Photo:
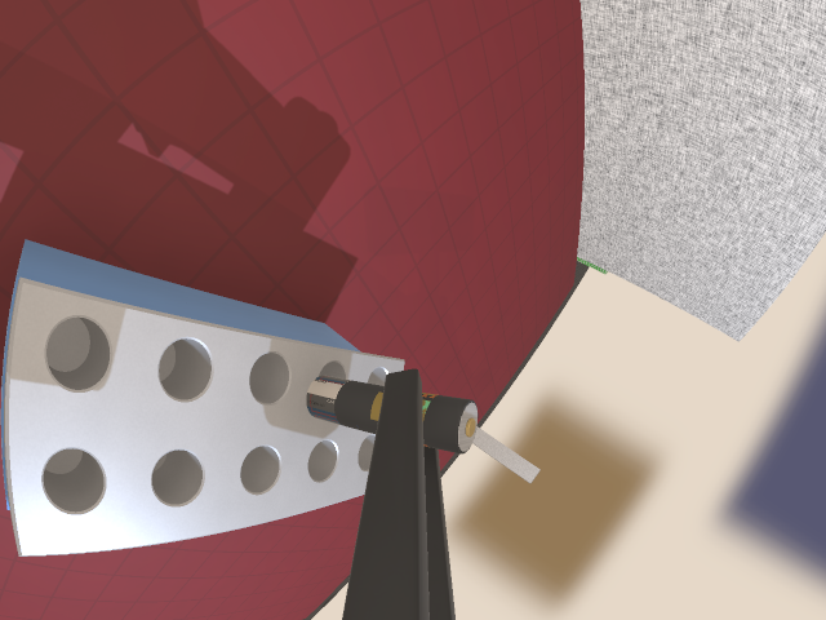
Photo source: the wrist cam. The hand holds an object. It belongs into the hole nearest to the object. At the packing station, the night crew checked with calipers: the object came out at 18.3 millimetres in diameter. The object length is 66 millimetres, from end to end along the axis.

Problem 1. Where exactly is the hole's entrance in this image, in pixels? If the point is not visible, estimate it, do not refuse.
[333, 383]
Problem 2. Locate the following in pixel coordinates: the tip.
[321, 396]
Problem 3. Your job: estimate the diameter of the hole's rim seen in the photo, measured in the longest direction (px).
43
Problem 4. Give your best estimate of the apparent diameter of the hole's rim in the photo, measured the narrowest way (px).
28
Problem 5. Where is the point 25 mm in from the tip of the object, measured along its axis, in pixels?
[369, 407]
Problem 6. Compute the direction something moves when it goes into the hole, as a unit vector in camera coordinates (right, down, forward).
[-0.86, -0.04, 0.50]
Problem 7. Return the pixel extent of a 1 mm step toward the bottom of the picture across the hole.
2.3
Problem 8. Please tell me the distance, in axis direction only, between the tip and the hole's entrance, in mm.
0.2
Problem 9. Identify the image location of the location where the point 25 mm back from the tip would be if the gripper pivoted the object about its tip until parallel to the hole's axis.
[369, 407]
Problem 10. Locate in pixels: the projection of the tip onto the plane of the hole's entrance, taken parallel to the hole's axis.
[320, 396]
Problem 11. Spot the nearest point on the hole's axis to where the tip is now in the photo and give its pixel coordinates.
[333, 383]
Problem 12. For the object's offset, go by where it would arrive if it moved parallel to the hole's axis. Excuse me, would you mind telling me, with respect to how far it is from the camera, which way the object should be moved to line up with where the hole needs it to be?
Farther from the camera
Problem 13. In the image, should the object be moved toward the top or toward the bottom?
Top
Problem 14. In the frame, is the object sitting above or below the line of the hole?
Below
